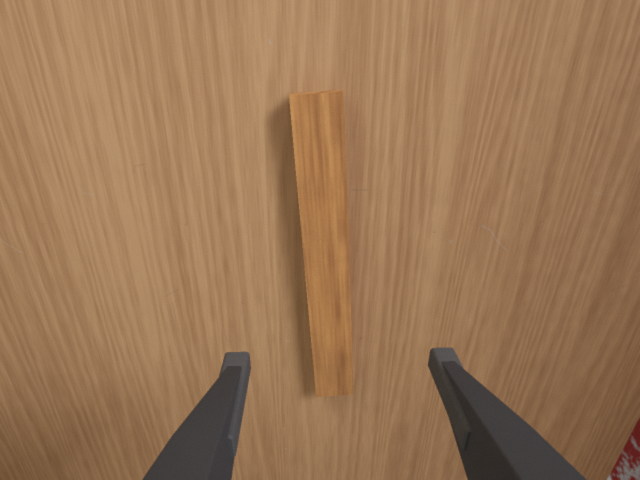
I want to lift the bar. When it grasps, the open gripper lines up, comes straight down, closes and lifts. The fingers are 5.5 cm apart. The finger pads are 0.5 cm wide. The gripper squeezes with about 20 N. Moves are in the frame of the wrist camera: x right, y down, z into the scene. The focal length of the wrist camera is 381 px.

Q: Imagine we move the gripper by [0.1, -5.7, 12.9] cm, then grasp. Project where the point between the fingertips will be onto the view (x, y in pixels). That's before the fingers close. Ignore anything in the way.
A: [331, 207]

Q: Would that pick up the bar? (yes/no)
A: yes
